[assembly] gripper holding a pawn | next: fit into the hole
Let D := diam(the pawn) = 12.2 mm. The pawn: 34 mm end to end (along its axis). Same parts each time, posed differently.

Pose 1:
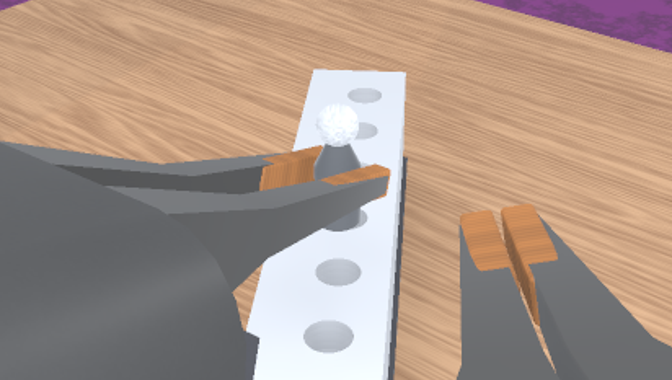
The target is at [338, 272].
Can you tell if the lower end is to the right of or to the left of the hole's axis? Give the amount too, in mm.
0.1 mm left

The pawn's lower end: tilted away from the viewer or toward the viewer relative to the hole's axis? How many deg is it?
0°
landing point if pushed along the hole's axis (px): [338, 272]
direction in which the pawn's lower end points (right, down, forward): [0.01, 0.85, 0.52]

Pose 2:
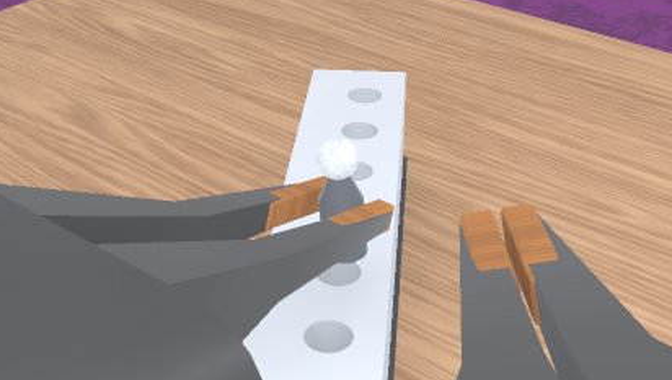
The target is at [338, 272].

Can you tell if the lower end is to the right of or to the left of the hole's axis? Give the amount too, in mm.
2.1 mm right

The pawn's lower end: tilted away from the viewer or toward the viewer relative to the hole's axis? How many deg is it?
3° toward
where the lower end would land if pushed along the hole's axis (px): [345, 272]
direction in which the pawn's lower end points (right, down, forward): [0.09, 0.88, 0.46]

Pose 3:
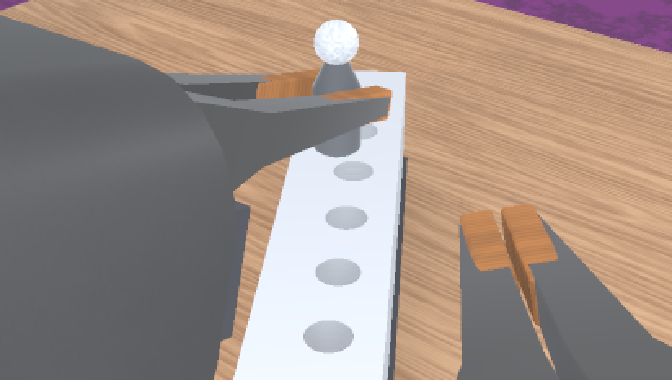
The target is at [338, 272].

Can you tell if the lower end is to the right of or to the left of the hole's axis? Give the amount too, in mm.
0.0 mm

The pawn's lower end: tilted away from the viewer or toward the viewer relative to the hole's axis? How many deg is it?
0°
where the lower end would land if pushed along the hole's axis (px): [338, 271]
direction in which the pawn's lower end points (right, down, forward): [0.02, 0.85, 0.52]

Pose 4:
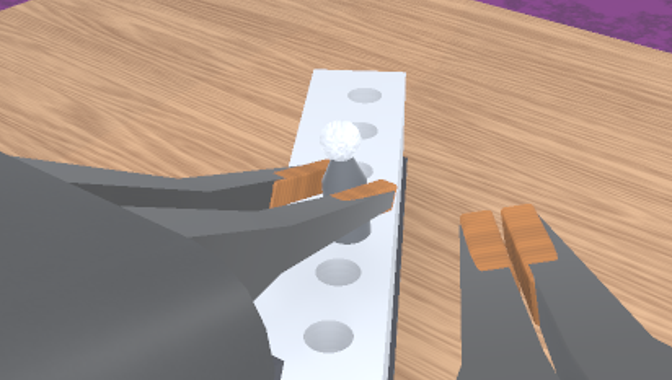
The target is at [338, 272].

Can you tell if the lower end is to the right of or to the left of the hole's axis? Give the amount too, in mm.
3.1 mm right

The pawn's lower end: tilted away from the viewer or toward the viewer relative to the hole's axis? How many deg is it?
2° toward
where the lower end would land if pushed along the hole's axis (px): [349, 261]
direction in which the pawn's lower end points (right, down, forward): [0.10, 0.87, 0.48]

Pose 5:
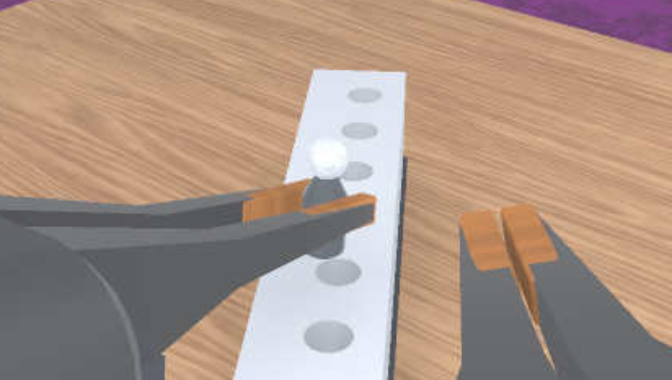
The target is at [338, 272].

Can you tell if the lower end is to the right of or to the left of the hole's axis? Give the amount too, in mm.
4.3 mm left

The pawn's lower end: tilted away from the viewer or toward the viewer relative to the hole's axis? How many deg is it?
3° away
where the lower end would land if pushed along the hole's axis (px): [322, 269]
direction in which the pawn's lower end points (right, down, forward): [-0.04, 0.83, 0.56]

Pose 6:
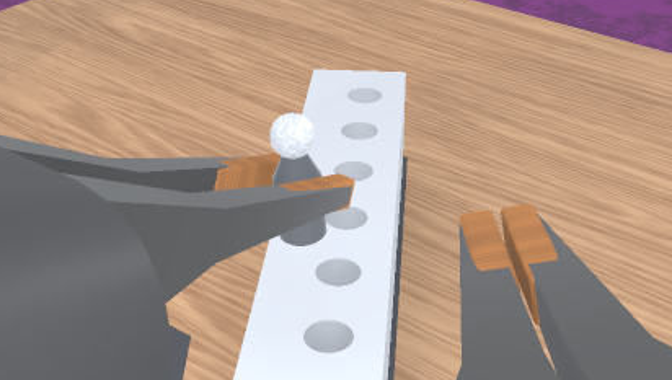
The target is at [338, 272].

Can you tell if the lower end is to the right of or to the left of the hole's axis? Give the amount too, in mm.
9.2 mm left

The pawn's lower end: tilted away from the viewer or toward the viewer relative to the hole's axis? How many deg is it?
3° away
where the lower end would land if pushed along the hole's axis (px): [304, 304]
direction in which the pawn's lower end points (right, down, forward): [0.08, 0.83, 0.55]

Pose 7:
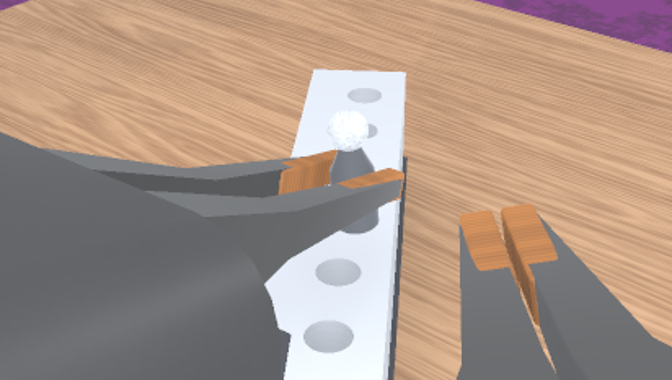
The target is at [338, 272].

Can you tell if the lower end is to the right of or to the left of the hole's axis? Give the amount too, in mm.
5.3 mm right

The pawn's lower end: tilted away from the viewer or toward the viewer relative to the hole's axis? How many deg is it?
1° toward
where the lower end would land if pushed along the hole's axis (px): [357, 258]
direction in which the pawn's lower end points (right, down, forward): [0.10, 0.86, 0.49]

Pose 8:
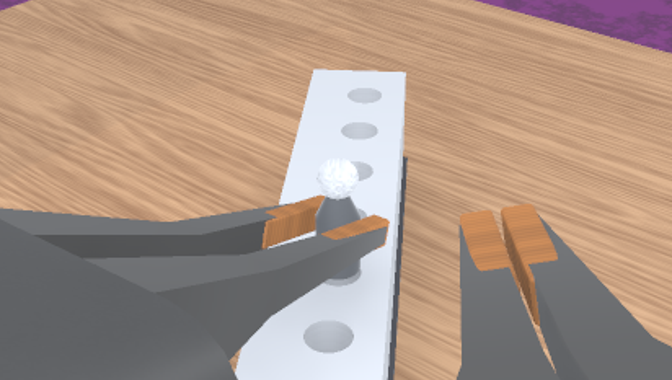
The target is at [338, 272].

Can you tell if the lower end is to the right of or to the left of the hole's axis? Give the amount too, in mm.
0.0 mm

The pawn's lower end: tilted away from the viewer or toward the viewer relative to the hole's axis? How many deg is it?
0°
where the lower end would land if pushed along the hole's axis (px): [338, 272]
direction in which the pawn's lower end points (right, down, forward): [0.01, 0.86, 0.52]
